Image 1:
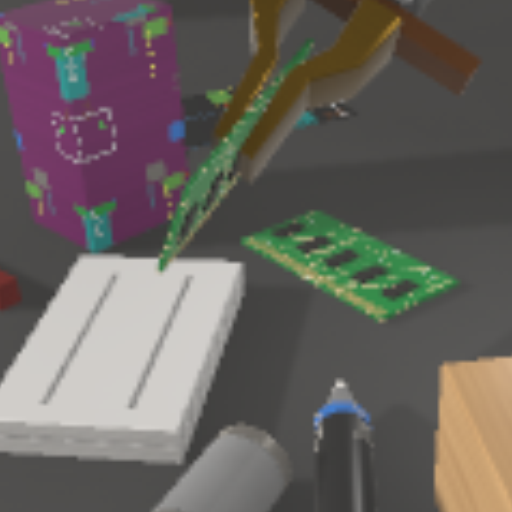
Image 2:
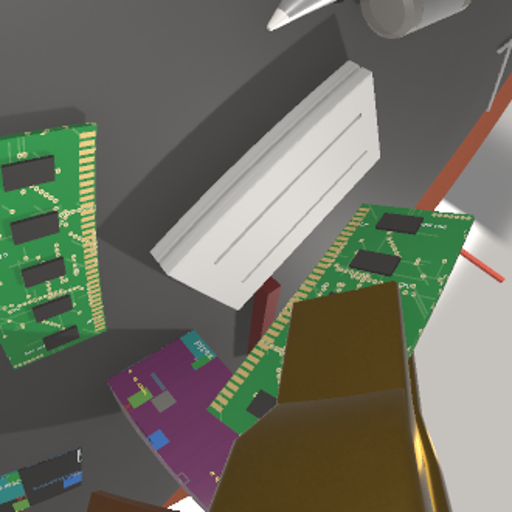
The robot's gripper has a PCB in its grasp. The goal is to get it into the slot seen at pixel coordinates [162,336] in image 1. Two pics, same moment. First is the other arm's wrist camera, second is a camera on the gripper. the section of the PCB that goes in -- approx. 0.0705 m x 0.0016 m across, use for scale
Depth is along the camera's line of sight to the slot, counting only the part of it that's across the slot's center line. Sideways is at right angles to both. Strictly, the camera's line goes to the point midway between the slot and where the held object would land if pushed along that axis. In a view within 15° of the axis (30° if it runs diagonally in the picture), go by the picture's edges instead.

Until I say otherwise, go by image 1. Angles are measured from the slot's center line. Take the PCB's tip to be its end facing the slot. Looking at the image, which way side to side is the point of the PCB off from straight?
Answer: Left

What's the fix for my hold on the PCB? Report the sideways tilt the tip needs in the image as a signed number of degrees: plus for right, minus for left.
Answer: 17°

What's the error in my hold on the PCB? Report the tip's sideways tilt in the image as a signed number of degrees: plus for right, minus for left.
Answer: -17°

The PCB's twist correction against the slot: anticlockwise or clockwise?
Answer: The twist correction is anticlockwise.

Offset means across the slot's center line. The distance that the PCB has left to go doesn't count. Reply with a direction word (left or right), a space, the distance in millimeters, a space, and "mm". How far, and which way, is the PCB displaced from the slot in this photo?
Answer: right 20.5 mm

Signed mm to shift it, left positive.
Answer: 20.5 mm

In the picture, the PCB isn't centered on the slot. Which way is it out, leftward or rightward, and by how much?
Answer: Rightward, 20.5 mm

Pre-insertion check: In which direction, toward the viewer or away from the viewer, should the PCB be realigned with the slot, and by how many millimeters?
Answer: Toward the viewer, 20.4 mm

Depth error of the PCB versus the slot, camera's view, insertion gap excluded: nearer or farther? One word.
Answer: farther

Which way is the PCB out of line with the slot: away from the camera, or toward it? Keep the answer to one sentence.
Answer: It is out of line away from the camera.

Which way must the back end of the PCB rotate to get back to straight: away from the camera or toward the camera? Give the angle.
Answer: Away from the camera, 25°

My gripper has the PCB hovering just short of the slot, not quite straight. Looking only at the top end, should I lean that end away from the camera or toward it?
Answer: Away from the camera.
